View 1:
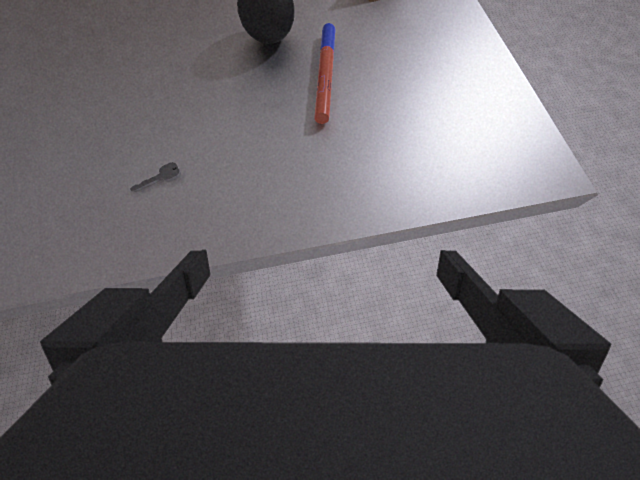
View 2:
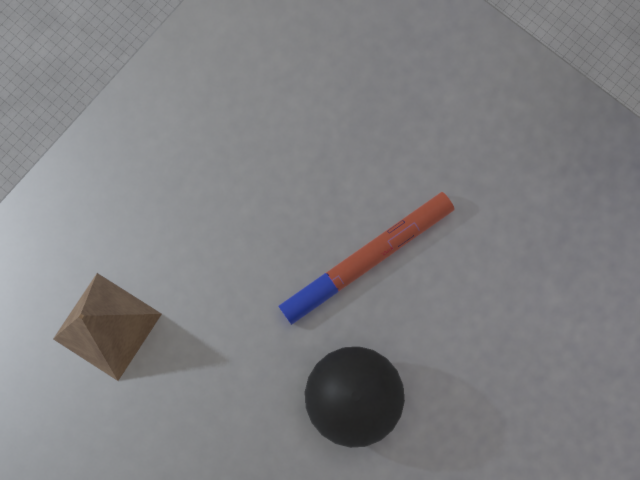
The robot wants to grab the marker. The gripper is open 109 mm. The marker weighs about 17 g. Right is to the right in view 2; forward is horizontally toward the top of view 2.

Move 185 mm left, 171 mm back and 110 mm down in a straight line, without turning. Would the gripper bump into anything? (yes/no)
no
